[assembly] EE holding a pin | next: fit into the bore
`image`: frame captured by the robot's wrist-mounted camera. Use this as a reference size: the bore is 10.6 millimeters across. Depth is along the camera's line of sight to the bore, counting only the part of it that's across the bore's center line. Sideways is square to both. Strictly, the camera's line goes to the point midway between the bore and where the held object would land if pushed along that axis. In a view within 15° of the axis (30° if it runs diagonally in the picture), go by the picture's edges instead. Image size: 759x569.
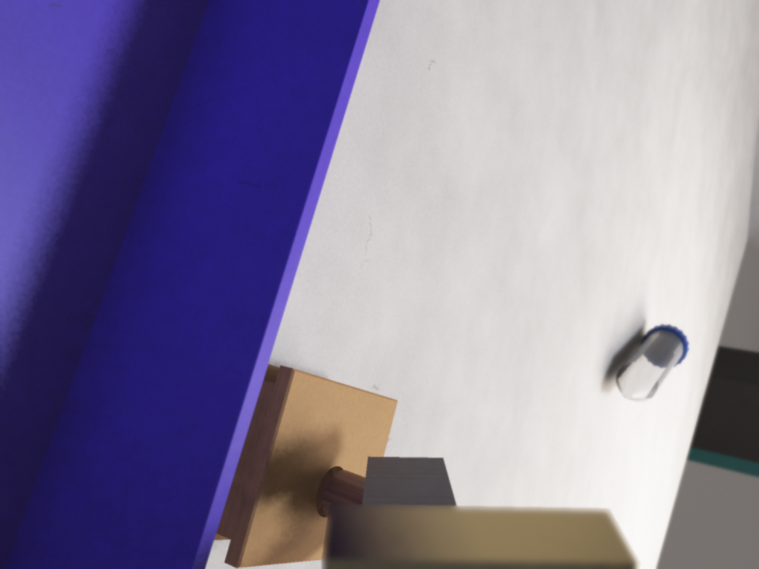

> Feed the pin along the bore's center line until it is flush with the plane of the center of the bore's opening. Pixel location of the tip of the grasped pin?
(336, 493)
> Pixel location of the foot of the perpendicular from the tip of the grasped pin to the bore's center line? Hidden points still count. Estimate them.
(333, 492)
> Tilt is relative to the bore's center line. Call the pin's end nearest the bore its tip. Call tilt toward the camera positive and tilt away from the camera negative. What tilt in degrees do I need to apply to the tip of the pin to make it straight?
+3°
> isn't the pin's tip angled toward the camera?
no
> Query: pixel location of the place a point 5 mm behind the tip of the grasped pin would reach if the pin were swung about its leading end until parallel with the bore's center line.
(357, 501)
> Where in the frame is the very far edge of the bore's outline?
(343, 495)
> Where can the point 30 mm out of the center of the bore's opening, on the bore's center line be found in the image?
(462, 537)
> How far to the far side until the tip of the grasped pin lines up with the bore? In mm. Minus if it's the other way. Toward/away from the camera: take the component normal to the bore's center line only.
-2
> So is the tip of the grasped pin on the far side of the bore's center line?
yes
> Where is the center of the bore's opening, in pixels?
(331, 491)
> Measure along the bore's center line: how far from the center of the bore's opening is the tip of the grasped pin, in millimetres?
0 mm
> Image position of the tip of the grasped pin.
(338, 494)
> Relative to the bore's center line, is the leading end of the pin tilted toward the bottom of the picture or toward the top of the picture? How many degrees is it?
up, 2°
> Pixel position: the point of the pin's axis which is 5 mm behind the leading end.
(357, 501)
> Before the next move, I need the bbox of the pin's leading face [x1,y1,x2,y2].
[322, 470, 353, 518]
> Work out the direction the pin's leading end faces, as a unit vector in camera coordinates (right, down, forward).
[-0.81, -0.14, 0.57]
